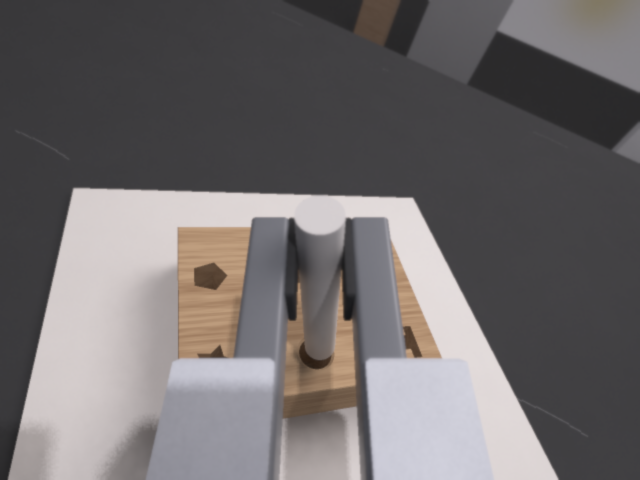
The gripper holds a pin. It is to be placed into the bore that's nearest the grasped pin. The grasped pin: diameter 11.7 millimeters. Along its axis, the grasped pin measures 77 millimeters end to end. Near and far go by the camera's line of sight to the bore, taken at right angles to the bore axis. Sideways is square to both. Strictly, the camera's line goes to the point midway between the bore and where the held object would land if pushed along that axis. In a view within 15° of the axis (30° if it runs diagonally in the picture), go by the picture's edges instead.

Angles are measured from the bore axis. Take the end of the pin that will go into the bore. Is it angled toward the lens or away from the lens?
Away from the lens

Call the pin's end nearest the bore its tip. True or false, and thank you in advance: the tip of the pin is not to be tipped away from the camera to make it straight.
True

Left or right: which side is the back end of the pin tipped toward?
Left
